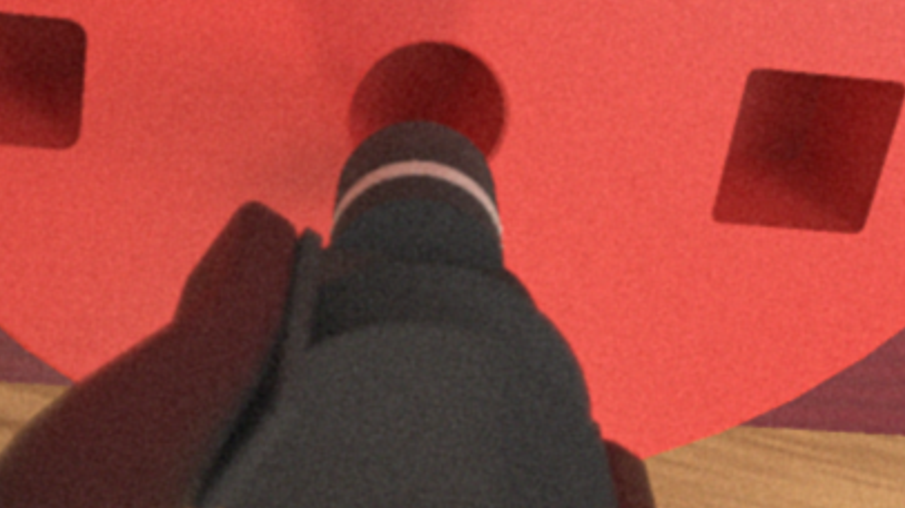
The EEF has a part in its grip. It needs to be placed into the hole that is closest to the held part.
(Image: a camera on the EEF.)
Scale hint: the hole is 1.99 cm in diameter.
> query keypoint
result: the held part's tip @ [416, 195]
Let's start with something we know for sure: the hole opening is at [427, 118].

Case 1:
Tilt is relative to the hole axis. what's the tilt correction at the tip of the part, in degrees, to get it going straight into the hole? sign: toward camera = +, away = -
+8°
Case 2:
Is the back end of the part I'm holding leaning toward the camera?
Yes.
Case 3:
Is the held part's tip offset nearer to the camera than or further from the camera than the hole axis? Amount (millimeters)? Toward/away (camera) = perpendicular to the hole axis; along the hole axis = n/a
Further, 1.9 mm
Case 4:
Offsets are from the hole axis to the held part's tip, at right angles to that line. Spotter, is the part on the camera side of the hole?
No
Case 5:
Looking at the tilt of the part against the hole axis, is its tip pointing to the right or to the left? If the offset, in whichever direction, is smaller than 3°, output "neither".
Right
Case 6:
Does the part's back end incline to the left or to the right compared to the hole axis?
Left
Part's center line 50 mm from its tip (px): [414, 375]
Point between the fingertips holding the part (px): [420, 371]
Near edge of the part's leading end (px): [390, 126]
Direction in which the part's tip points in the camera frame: [0.02, -0.40, 0.92]
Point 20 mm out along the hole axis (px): [454, 183]
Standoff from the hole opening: 15.4 mm
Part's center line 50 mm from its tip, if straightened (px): [495, 417]
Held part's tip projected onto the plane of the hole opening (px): [398, 144]
